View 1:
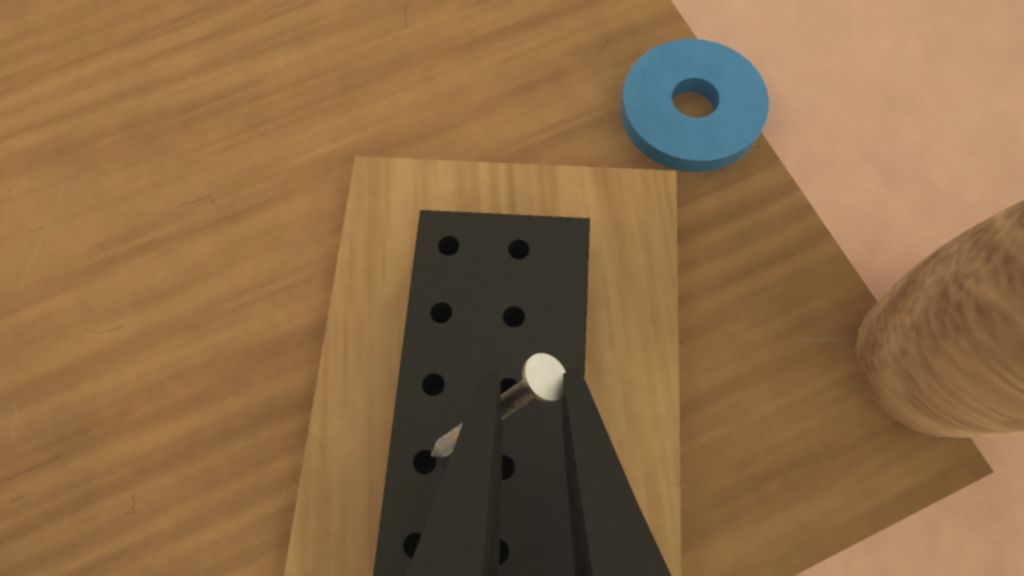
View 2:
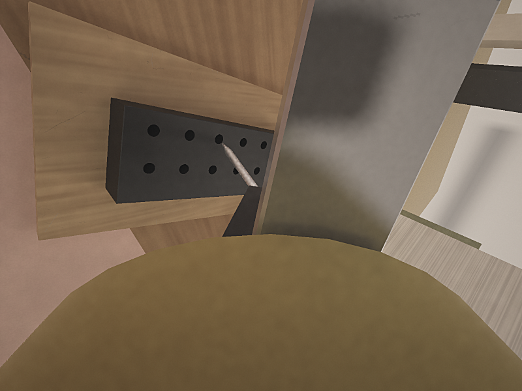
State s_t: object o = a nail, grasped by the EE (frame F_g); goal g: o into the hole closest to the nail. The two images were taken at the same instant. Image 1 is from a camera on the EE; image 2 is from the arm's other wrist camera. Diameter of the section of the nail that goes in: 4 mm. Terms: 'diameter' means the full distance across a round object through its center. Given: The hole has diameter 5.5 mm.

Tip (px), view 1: (432, 455)
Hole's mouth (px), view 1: (424, 461)
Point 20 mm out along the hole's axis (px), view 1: (409, 451)
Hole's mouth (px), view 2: (219, 139)
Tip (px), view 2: (222, 143)
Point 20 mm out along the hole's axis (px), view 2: (241, 150)
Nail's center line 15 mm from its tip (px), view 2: (237, 164)
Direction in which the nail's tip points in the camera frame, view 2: [-0.57, -0.80, 0.19]
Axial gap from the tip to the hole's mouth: 1.9 mm
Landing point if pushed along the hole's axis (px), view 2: (220, 142)
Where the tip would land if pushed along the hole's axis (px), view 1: (433, 455)
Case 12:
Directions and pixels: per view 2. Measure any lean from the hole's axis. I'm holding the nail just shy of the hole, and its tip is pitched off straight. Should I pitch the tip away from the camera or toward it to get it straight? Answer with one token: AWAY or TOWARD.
AWAY
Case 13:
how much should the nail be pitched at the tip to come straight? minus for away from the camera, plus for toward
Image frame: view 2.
-23°
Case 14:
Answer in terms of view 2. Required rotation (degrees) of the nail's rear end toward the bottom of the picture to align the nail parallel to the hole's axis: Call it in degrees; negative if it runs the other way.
-26
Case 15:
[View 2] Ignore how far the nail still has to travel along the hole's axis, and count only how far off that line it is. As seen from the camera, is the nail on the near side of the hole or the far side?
far
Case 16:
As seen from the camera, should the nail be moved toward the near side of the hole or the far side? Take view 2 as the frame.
near
